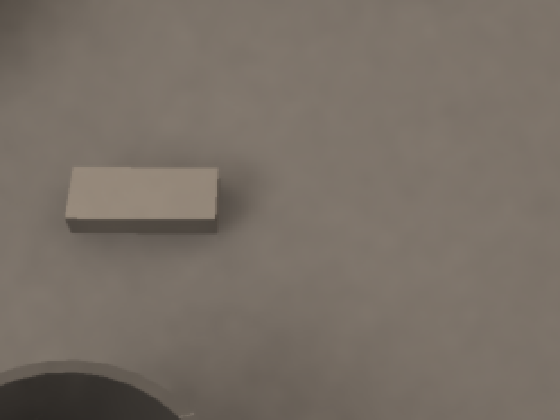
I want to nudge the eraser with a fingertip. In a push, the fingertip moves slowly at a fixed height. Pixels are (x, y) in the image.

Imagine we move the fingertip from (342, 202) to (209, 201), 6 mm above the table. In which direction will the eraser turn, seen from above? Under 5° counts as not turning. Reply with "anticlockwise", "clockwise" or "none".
none
